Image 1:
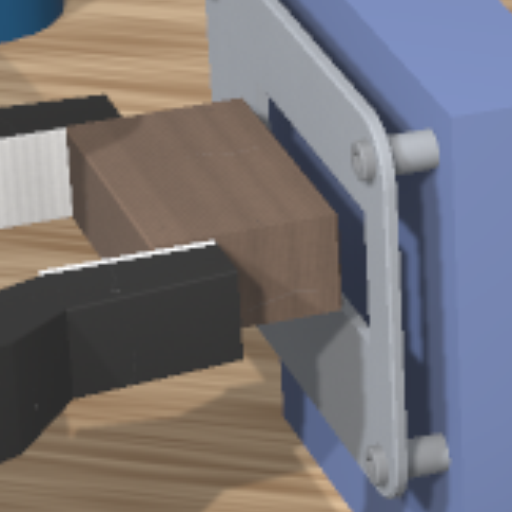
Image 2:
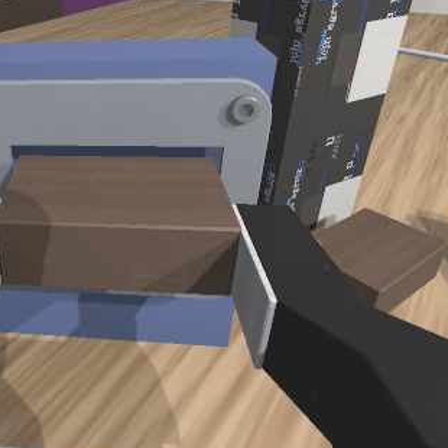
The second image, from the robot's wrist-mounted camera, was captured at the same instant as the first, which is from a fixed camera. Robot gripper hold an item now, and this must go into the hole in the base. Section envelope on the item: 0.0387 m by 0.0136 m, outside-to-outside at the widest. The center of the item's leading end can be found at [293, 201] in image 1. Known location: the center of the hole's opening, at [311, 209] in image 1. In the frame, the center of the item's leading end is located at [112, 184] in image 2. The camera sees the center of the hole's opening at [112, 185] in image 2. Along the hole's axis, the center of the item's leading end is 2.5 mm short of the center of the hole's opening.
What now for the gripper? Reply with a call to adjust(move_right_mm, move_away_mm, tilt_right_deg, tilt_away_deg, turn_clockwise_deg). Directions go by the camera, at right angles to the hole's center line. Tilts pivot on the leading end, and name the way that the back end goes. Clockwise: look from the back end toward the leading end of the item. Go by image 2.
adjust(0.0, 1.7, 0, 0, 0)

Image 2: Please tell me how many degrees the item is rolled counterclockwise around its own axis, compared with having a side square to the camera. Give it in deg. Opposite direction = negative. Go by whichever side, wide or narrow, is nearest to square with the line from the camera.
-0.7
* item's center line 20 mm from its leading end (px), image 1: [146, 226]
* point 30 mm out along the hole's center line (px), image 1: [90, 248]
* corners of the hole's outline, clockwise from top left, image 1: [255, 79], [364, 211], [370, 346], [262, 208]
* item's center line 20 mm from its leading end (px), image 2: [112, 242]
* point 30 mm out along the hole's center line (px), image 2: [112, 279]
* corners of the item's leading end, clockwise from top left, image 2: [22, 156], [209, 158], [203, 212], [26, 207]
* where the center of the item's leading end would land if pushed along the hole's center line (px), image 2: [112, 178]
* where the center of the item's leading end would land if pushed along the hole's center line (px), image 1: [311, 198]

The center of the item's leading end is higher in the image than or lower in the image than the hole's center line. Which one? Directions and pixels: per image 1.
higher

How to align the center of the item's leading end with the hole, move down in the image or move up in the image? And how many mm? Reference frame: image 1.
down, 1.5 mm
